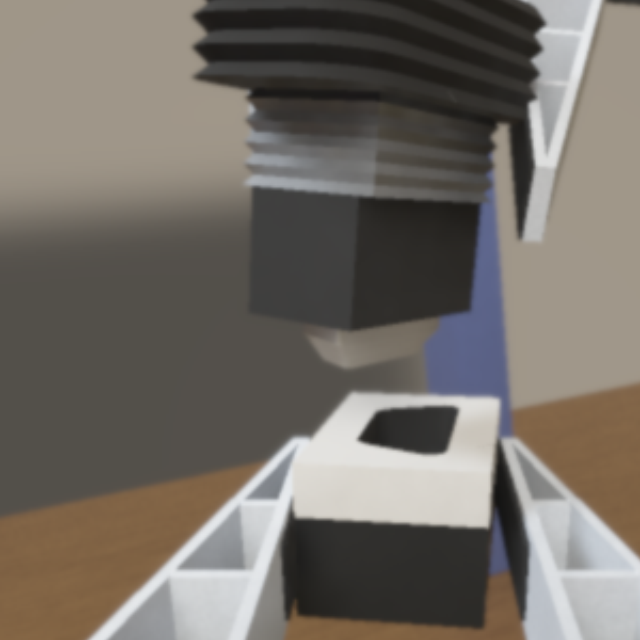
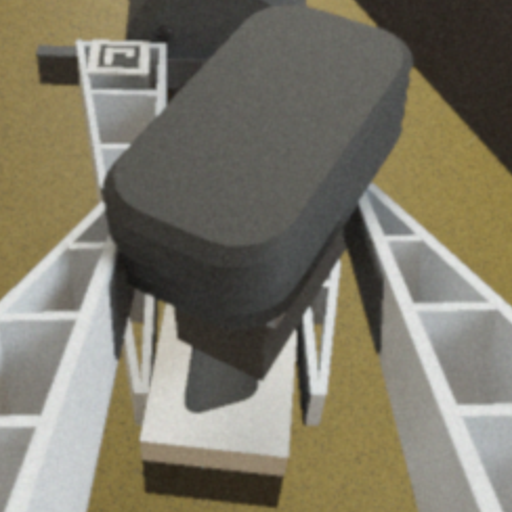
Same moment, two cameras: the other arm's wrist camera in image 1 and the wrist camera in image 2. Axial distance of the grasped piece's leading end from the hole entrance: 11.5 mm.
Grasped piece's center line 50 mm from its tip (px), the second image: (267, 127)
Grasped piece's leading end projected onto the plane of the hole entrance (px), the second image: (262, 343)
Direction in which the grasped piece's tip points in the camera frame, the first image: [-0.08, 0.95, 0.30]
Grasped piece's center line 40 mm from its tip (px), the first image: (382, 86)
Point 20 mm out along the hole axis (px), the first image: (411, 303)
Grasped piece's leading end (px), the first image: (365, 357)
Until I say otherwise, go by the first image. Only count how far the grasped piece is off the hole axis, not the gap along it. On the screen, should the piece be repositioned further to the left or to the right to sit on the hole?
It should be repositioned further to the right.
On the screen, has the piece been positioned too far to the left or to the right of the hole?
It has been positioned too far to the left.
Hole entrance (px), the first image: (410, 426)
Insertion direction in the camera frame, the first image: [-0.01, 0.95, 0.30]
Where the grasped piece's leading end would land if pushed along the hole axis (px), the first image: (365, 426)
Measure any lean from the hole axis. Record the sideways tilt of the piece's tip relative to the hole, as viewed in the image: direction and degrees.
Left, 3.9°
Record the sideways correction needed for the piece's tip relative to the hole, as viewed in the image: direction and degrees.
Right, 3.9°
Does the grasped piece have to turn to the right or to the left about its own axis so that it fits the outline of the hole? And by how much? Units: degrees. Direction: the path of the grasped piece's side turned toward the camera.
Right, 24.2°
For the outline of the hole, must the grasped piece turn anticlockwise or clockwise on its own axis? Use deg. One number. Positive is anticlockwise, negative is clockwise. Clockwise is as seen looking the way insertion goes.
24.2
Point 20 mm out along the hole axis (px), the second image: (231, 288)
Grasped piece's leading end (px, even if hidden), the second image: (266, 312)
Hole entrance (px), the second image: (227, 345)
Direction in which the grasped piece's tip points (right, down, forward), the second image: [0.01, 0.67, 0.74]
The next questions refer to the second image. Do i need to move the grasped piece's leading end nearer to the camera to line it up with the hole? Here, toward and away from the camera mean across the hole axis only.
Yes
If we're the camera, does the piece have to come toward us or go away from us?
toward us
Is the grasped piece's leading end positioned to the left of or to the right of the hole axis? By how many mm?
Right, 7.2 mm
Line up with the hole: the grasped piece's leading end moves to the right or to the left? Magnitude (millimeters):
Left, 7.2 mm
